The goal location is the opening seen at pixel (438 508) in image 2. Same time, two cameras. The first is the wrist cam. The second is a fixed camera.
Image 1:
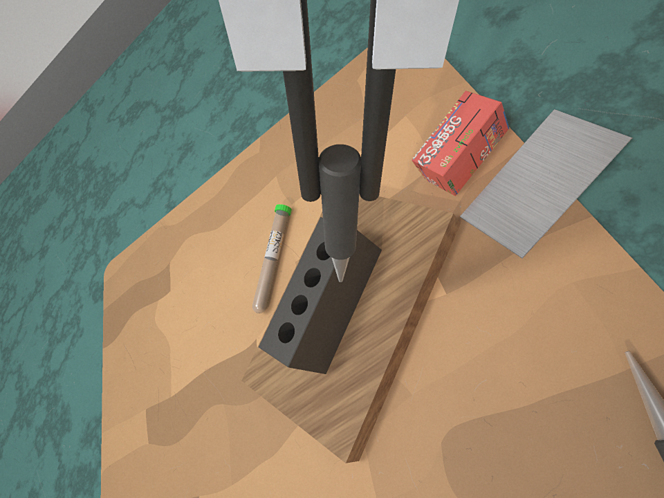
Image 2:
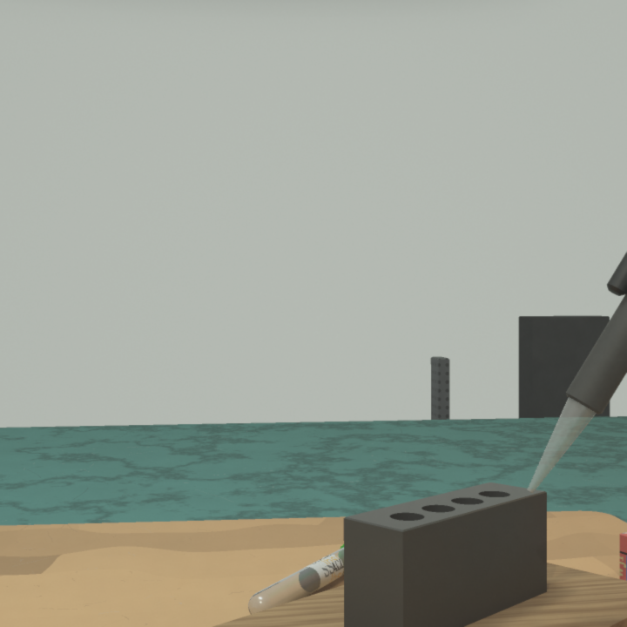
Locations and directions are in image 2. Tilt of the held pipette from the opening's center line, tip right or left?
Left

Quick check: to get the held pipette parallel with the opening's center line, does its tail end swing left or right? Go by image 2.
Left

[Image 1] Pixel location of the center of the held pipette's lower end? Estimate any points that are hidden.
(340, 280)

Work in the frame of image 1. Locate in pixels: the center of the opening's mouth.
(299, 304)

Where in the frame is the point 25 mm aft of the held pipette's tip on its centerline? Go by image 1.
(340, 260)

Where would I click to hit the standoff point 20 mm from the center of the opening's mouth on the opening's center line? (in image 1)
(279, 296)

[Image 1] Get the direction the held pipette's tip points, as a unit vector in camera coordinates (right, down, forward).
[0.02, 0.50, 0.87]

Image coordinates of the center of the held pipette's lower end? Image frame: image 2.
(529, 491)

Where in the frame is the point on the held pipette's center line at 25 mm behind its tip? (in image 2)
(563, 436)

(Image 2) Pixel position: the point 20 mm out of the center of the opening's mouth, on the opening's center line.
(438, 457)

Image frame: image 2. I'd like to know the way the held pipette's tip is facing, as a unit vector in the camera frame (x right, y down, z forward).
[-0.51, 0.86, 0.05]

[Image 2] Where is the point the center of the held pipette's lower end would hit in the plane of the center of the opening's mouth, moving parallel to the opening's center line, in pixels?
(529, 509)

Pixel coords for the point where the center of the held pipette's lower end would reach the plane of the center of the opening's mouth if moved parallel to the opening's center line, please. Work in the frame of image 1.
(346, 283)
